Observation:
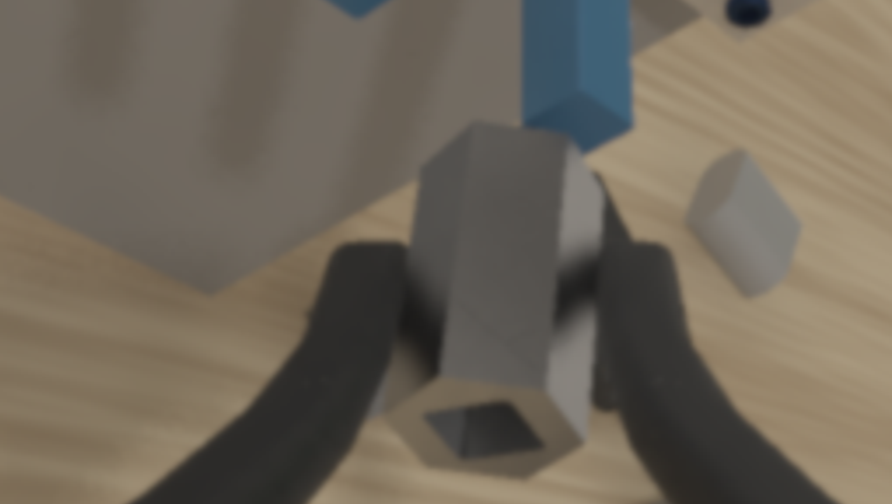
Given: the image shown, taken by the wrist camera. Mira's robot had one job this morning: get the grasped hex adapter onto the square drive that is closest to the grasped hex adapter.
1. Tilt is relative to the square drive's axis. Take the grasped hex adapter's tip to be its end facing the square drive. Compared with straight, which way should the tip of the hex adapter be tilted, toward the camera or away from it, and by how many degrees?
Toward the camera, 4.2°

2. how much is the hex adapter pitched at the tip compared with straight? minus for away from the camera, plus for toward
-4.2°

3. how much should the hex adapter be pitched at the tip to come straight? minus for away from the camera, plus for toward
+4.2°

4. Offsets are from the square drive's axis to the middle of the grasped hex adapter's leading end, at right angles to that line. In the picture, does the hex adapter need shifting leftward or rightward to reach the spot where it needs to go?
It needs shifting rightward.

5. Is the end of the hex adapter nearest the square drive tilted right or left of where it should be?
right

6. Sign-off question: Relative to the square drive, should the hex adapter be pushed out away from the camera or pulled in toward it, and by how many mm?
In toward the camera, 4.4 mm

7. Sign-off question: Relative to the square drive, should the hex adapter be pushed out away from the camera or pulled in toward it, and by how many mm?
In toward the camera, 4.4 mm

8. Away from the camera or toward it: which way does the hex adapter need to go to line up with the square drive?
toward

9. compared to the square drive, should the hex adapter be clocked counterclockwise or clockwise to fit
counterclockwise

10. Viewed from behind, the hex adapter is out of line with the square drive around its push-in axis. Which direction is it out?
Clockwise
